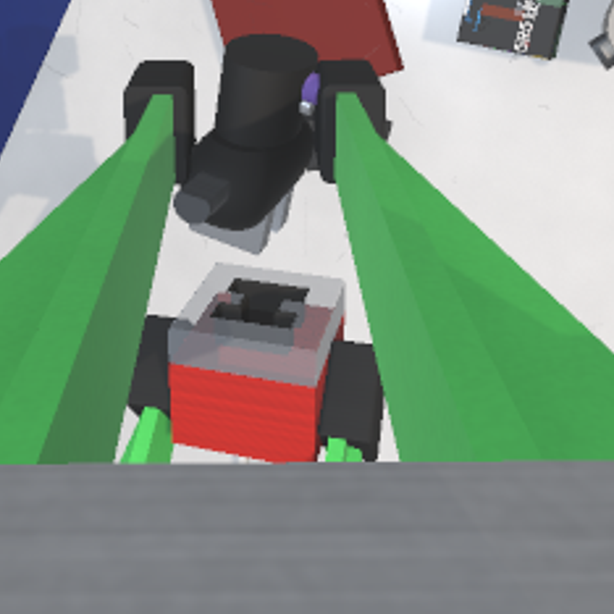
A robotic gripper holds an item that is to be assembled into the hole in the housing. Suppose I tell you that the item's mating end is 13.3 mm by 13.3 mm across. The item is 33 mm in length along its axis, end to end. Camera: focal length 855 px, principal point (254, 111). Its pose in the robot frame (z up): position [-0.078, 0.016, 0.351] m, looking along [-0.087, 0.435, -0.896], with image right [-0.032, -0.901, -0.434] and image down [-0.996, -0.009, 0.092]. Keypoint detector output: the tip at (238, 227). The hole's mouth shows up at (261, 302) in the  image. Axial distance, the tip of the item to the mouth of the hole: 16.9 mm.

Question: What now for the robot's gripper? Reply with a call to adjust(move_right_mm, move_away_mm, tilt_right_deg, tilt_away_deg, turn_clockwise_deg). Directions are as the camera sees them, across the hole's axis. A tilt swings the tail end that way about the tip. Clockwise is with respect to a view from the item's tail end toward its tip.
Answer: adjust(4.1, 3.8, -10, 5, -5)

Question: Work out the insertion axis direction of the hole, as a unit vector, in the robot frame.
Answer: [-0.98, 0.11, -0.18]

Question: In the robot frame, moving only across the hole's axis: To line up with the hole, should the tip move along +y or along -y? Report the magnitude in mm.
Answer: -y, 2.0 mm

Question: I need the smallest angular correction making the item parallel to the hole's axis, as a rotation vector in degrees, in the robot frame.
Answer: [-2, 1, 11]

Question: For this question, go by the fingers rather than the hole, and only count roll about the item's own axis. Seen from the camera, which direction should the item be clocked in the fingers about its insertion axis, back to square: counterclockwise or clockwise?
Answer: counterclockwise

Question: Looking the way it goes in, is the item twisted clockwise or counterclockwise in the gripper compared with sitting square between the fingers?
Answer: It's twisted clockwise in the gripper.
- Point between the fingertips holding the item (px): (254, 104)
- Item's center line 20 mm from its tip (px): (258, 125)
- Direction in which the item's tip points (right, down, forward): [-0.17, 0.91, 0.38]
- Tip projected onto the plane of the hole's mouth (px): (239, 312)
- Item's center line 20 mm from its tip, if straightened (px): (237, 119)
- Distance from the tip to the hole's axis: 5.5 mm
